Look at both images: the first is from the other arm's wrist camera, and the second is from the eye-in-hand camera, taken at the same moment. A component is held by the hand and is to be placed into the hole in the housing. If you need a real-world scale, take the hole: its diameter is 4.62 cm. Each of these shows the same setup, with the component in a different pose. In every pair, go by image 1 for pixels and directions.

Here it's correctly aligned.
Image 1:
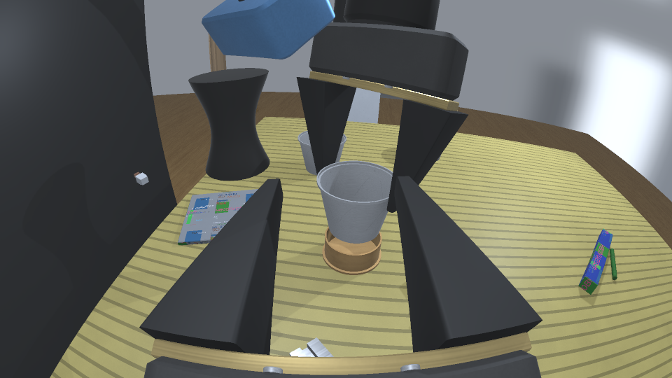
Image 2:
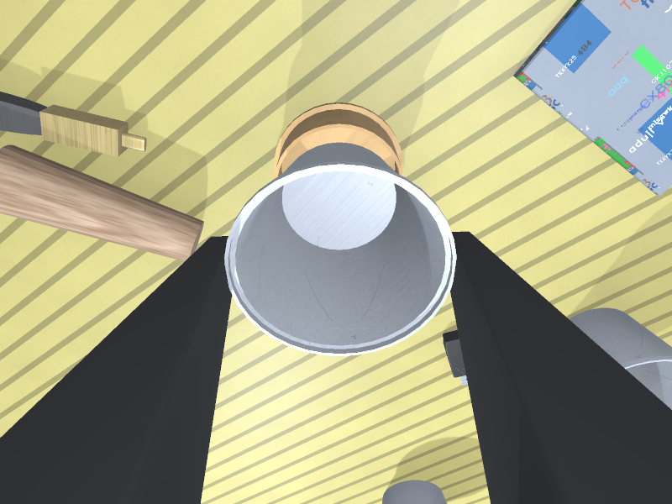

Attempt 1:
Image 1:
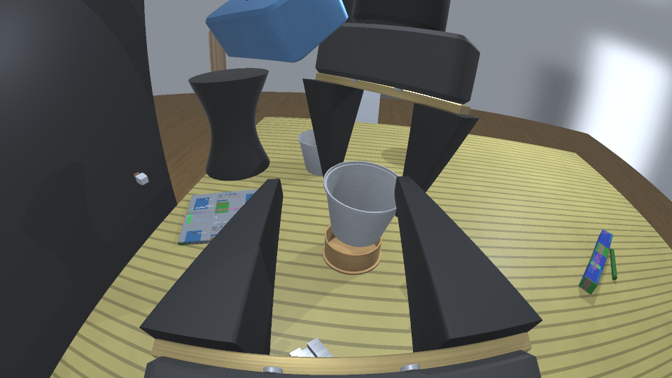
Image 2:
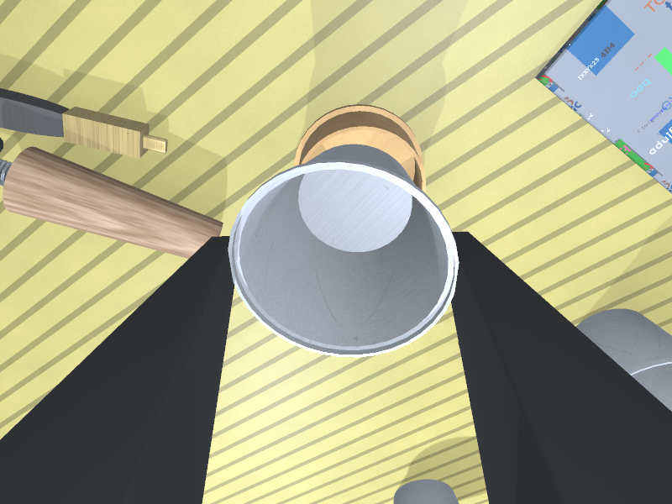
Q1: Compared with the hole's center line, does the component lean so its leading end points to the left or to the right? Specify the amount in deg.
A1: left, 5°
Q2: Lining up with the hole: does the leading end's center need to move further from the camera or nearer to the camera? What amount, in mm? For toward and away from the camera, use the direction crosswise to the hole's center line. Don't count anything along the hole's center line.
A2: further, 2 mm
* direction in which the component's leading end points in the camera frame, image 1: [-0.11, 0.79, 0.60]
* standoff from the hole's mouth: 10 mm

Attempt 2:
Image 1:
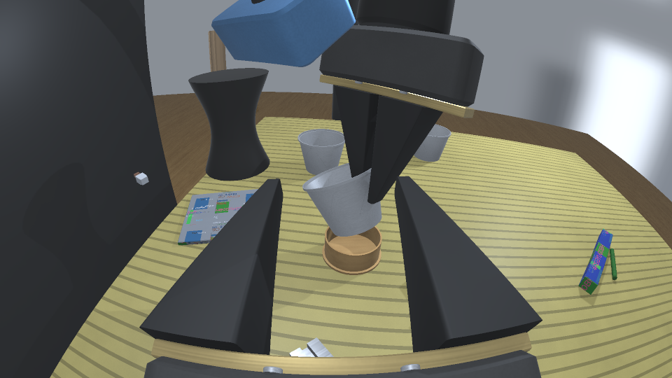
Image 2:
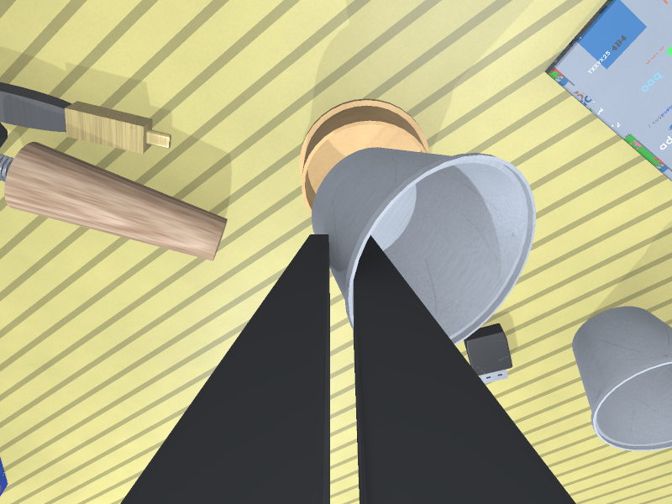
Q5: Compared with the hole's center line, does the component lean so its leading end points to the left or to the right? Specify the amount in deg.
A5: right, 23°
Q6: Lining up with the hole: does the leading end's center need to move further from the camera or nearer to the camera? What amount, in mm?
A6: nearer, 1 mm
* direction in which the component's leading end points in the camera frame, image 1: [0.33, 0.91, 0.25]
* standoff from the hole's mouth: 12 mm

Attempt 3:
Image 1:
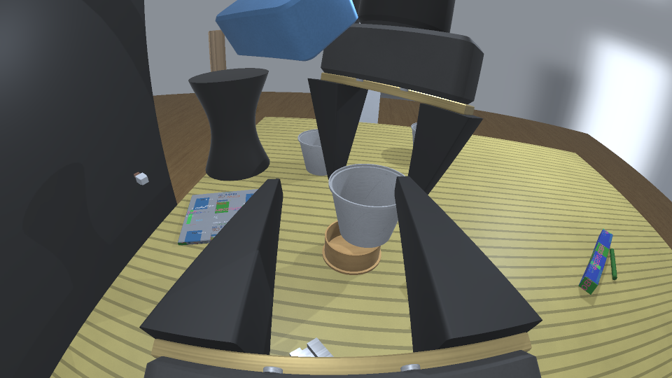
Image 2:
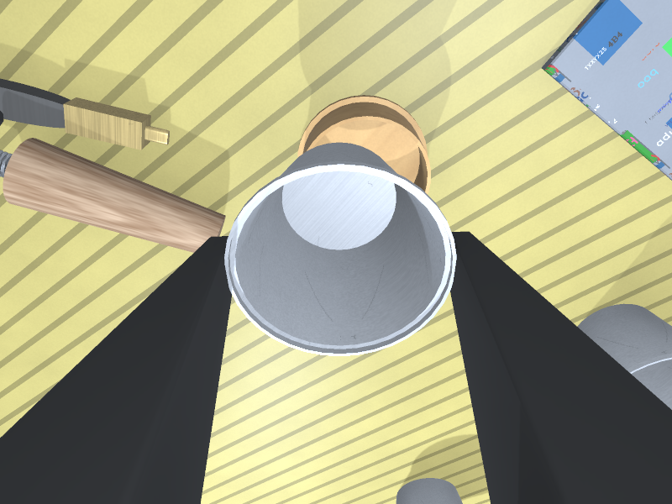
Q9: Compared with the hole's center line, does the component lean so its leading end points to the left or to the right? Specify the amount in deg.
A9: 0°
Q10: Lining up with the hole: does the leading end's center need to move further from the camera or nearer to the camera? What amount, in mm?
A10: further, 3 mm
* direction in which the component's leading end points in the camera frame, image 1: [-0.04, 0.85, 0.52]
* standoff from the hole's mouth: 10 mm

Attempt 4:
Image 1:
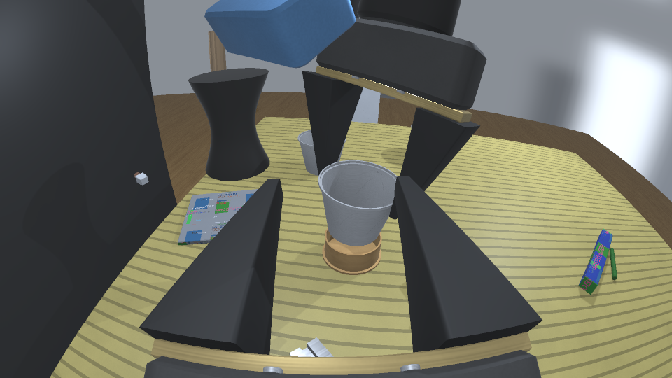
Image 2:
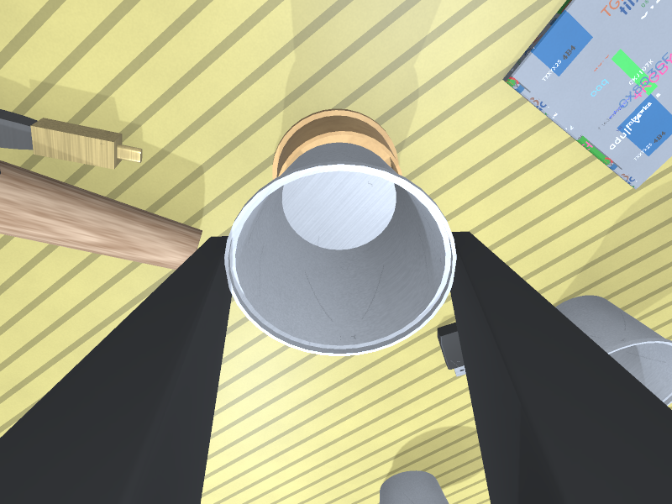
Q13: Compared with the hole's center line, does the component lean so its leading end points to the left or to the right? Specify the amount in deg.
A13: left, 4°
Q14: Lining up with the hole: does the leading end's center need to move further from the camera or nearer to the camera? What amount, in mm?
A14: further, 3 mm
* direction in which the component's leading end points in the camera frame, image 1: [-0.09, 0.81, 0.57]
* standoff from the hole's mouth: 12 mm

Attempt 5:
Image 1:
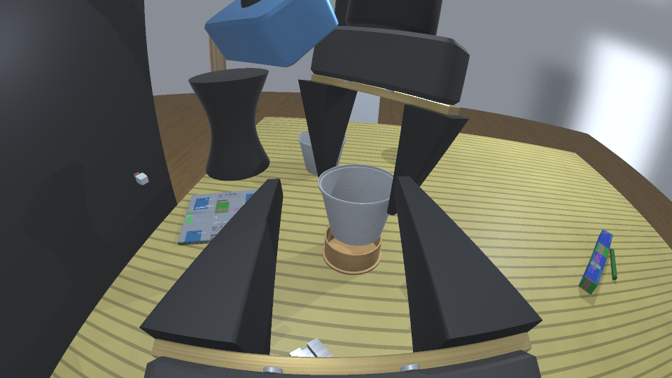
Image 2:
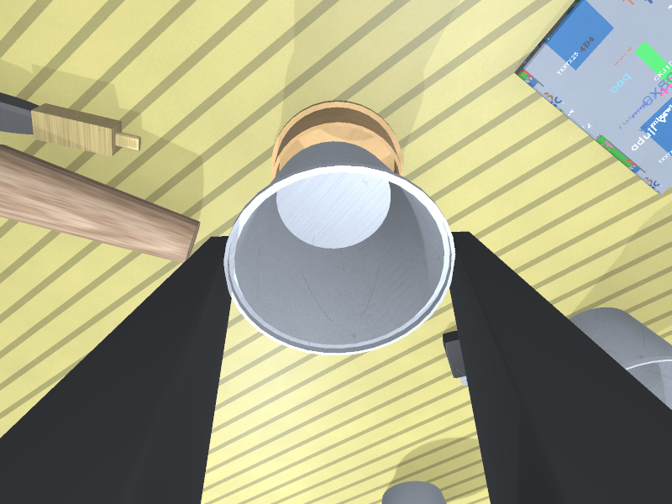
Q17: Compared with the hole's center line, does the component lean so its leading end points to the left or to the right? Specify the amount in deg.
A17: right, 1°
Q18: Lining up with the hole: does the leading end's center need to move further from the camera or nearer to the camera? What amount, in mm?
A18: 0 mm
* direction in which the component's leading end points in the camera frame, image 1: [-0.02, 0.87, 0.50]
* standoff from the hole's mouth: 7 mm
